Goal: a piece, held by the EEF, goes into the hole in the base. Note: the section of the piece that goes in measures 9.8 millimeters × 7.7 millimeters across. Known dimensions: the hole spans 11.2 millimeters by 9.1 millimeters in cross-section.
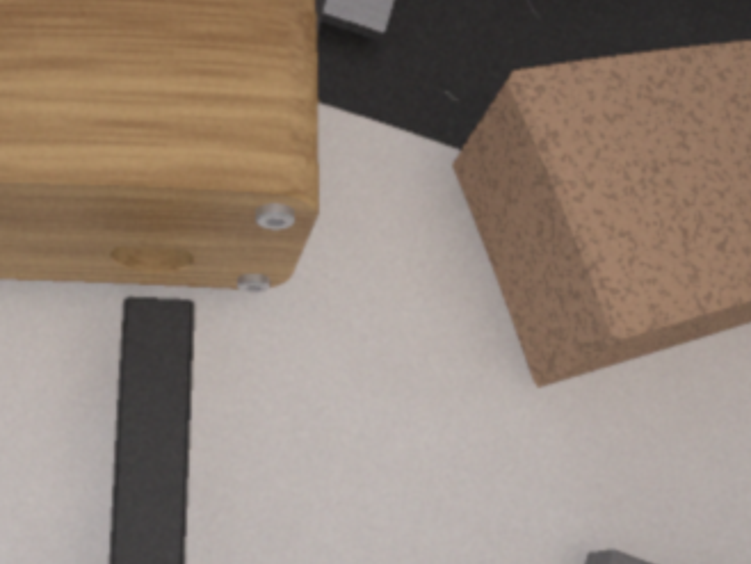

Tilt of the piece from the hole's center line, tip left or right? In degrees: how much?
0.0°

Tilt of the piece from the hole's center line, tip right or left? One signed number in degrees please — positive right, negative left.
0.0

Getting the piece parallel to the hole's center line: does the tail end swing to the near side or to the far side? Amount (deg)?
far side, 0.4°

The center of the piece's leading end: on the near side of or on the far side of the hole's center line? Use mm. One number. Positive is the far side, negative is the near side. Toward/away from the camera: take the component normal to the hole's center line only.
0.0

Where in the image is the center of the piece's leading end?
[159, 304]

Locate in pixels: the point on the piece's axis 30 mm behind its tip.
[148, 528]

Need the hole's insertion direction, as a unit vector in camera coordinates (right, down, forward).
[0.04, -0.98, 0.18]

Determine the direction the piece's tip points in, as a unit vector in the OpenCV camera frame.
[0.04, -0.98, 0.19]

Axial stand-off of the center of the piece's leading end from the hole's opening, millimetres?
6.5 mm

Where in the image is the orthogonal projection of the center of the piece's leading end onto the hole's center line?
[149, 303]

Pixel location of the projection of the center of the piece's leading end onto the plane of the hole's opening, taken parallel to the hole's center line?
[161, 258]

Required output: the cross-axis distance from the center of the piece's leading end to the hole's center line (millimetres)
1.2 mm
